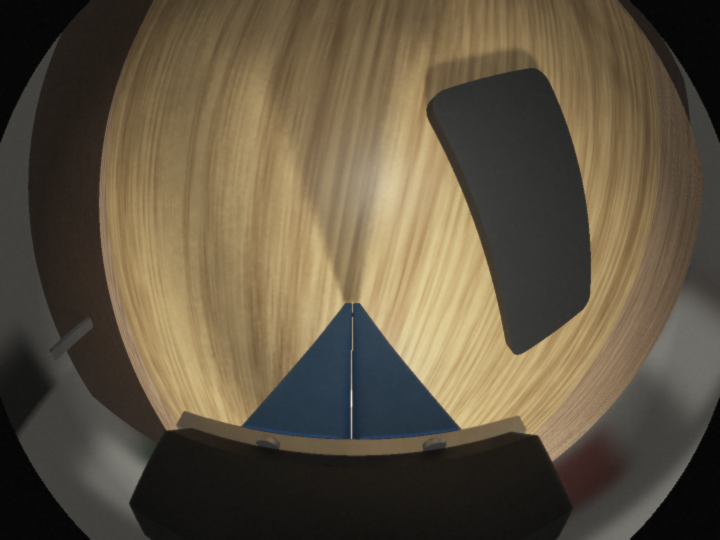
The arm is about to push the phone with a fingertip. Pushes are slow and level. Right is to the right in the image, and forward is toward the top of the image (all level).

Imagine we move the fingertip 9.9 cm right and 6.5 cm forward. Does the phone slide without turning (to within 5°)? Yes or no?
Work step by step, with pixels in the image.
The push goes from [352, 312] to [550, 187].
In the image, it goes mostly right.
The center of mass is at [541, 225].
The push's line passes above the center of mass.
Pushing right, above the center of mass, turns it clockwise.
Answer: No

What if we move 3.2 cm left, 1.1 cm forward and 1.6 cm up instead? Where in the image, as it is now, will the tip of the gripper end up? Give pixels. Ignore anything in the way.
[271, 310]
